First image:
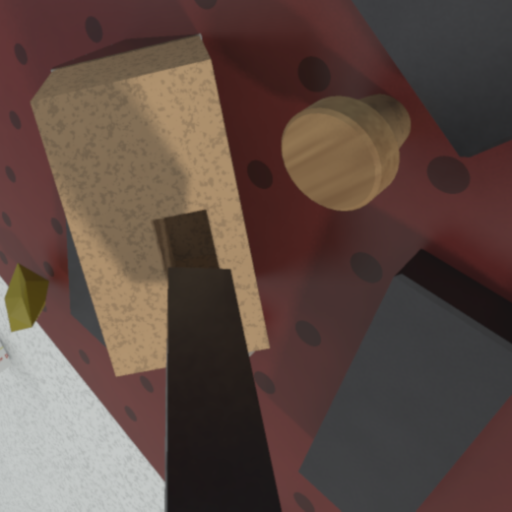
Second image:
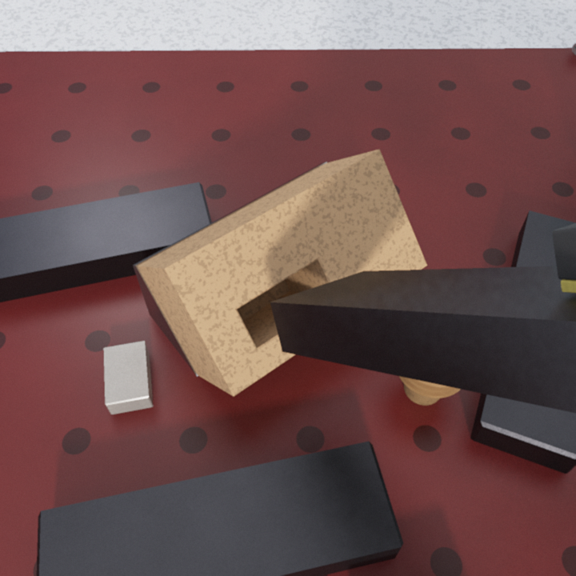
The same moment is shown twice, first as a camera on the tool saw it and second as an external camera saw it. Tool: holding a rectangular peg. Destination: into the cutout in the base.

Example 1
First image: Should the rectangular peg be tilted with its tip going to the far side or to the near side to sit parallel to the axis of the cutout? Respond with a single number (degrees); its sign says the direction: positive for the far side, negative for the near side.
-4

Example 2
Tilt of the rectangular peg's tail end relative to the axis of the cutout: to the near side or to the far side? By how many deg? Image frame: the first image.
4 degrees to the near side

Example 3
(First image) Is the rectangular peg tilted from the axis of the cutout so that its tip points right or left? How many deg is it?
1 degree right

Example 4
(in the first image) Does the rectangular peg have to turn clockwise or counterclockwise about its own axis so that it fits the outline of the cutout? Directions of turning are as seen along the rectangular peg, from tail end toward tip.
counterclockwise

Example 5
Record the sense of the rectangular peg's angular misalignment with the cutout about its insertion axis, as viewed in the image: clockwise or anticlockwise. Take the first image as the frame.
clockwise

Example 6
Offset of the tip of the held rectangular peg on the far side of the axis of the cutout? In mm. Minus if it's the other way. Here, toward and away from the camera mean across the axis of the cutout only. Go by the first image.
2
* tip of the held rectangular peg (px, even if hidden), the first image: (196, 328)
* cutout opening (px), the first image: (192, 268)
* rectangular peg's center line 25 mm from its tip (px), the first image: (201, 390)
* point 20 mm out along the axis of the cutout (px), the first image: (196, 306)
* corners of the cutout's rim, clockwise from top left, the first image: (152, 221), (206, 209), (229, 313), (179, 323)
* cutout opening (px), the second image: (288, 302)
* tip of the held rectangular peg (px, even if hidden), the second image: (322, 309)
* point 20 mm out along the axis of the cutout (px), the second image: (315, 307)
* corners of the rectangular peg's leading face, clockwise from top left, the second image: (272, 304), (359, 275), (368, 314), (282, 346)
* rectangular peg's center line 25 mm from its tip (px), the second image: (371, 313)
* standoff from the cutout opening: 27 mm
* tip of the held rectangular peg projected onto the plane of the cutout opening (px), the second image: (284, 303)
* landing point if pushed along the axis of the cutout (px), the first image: (190, 273)

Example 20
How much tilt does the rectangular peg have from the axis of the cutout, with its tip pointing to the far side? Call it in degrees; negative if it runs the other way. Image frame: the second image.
-3

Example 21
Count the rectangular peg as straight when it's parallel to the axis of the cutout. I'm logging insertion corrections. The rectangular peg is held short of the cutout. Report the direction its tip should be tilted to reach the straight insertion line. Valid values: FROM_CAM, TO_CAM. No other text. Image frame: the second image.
FROM_CAM
